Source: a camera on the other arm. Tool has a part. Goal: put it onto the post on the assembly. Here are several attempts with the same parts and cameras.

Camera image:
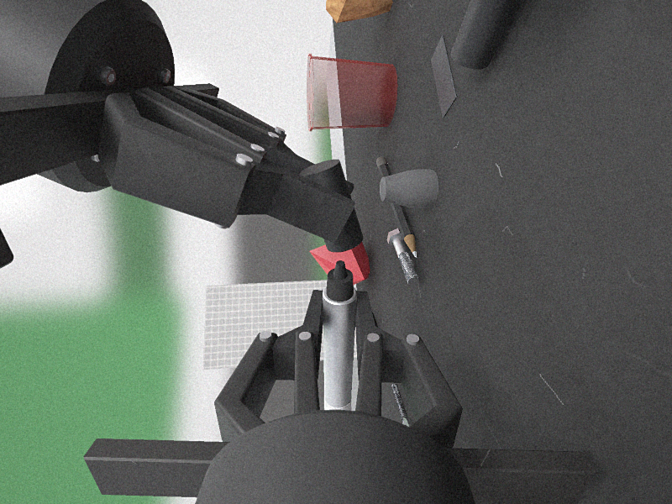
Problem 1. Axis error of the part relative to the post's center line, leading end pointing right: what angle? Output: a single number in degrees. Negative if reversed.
18
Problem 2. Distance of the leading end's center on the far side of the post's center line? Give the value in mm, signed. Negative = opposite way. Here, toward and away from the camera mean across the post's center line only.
1
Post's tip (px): (340, 262)
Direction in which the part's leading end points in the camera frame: [0.30, 0.84, 0.44]
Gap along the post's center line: 10 mm

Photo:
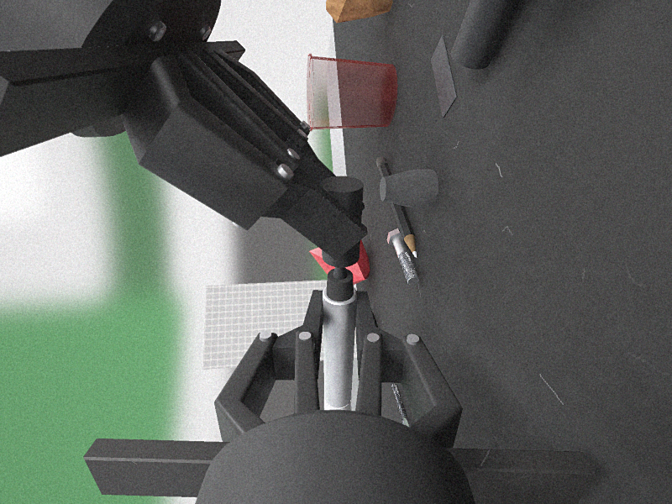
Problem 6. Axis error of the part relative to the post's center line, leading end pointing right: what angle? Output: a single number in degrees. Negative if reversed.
0
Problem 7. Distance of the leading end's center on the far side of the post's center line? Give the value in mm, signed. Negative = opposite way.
0
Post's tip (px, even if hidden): (340, 262)
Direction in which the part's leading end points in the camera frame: [-0.01, 0.83, 0.55]
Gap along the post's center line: 3 mm

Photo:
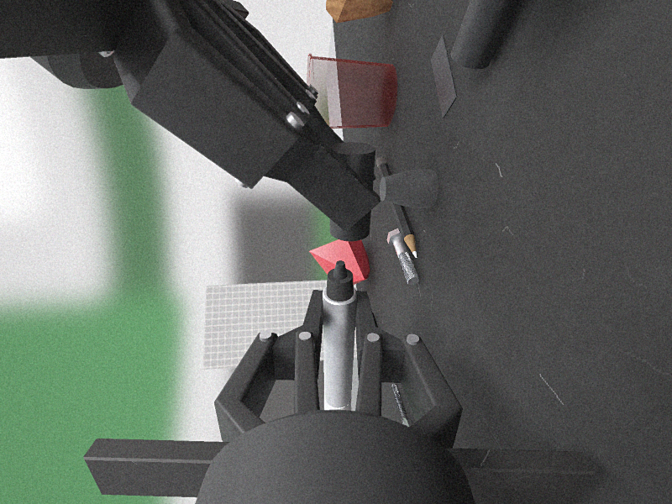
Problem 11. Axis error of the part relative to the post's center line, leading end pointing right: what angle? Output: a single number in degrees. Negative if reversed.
0
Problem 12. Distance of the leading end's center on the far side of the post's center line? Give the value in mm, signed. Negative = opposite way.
-2
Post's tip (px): (340, 262)
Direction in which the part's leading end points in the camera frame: [-0.01, 0.85, 0.53]
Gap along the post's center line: 17 mm

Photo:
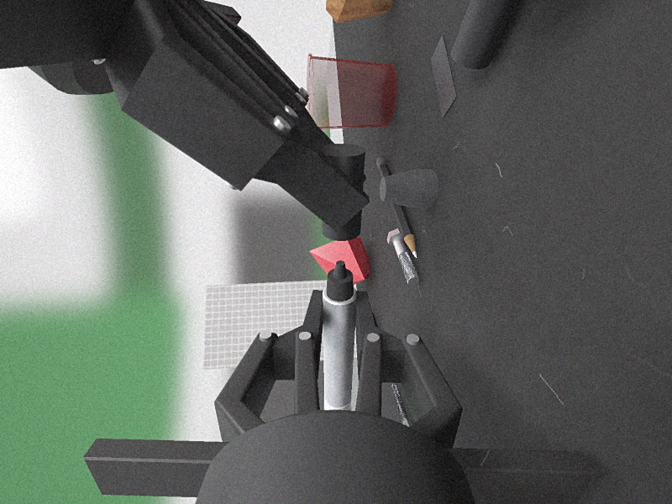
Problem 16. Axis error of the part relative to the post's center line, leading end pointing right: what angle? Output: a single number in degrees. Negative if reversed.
0
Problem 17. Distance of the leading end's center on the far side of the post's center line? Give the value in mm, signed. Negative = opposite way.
0
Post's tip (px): (340, 262)
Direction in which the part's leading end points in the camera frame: [-0.01, 0.84, 0.55]
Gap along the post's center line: 16 mm

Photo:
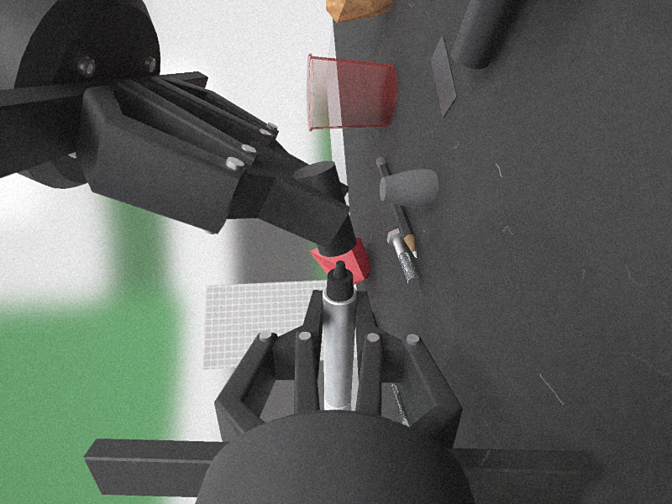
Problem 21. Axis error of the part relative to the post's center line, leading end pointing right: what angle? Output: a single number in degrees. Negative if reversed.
16
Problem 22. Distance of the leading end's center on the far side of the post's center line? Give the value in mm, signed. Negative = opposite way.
-3
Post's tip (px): (340, 262)
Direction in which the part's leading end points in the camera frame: [0.27, 0.83, 0.48]
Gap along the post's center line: 10 mm

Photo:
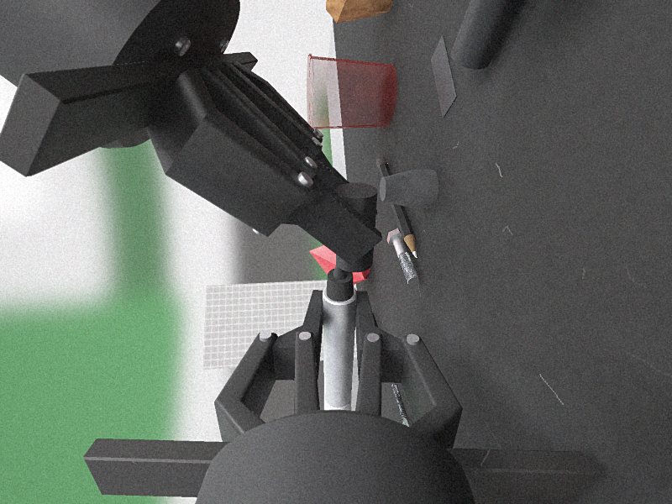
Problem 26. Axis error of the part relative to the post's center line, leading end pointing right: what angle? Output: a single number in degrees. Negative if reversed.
1
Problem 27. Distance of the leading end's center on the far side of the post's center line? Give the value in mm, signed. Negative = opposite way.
0
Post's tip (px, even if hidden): (340, 262)
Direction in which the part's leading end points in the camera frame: [0.00, 0.84, 0.54]
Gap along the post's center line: 0 mm
